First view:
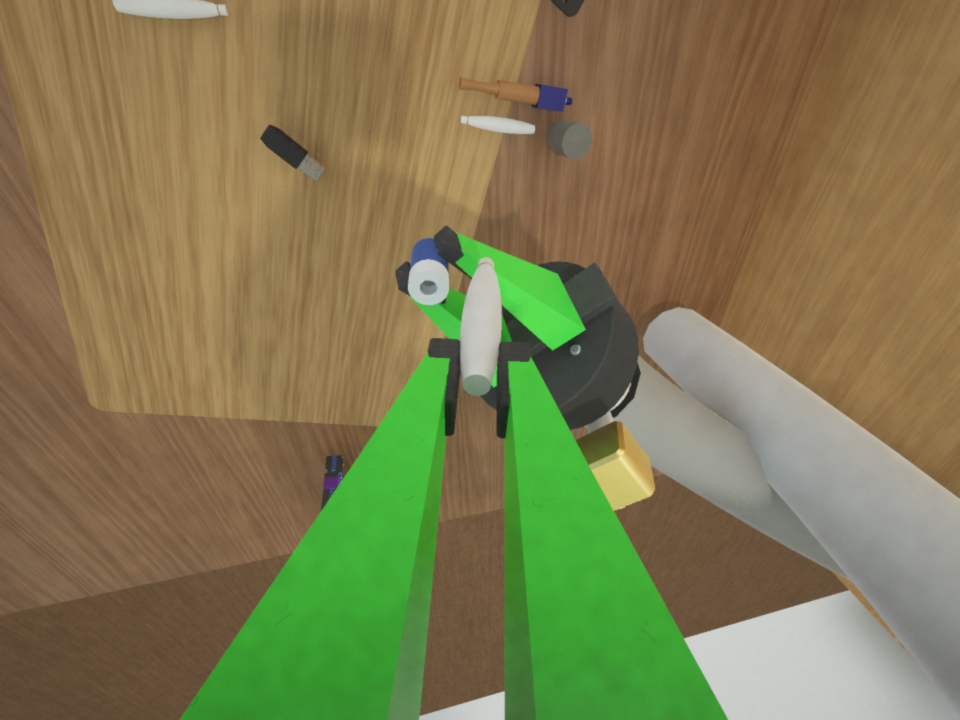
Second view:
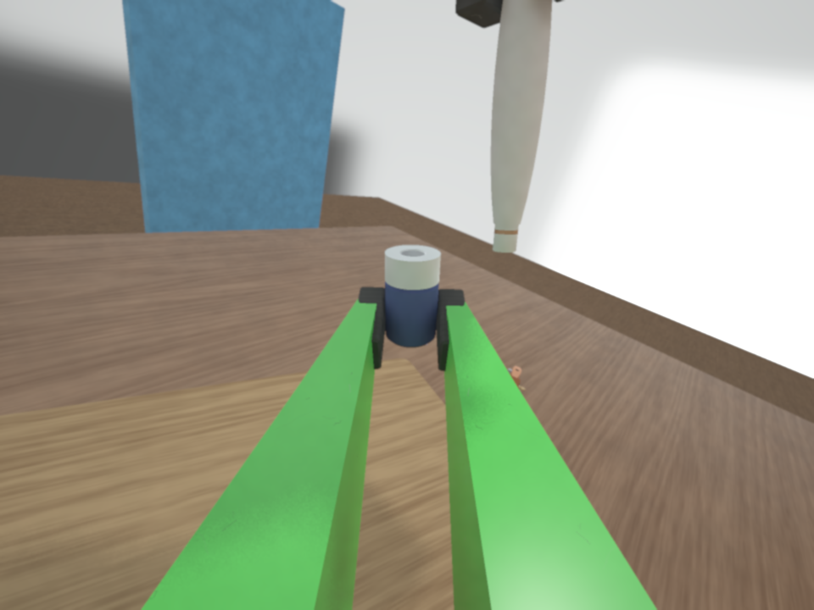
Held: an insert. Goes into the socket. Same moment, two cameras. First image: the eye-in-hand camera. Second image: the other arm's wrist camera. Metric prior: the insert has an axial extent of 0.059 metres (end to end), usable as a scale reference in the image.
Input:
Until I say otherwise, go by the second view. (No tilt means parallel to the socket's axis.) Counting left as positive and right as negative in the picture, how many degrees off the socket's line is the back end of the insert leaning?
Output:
2°
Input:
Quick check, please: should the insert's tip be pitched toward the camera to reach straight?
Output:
No
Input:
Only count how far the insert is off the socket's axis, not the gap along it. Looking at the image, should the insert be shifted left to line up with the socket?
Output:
Yes
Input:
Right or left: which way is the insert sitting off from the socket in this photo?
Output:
right
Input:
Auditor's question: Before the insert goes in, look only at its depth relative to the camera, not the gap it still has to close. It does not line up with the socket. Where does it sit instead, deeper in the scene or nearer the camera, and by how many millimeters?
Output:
Nearer the camera, 2.5 mm
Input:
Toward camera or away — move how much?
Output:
2.5 mm away from the camera.
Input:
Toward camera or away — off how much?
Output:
2.5 mm toward the camera.
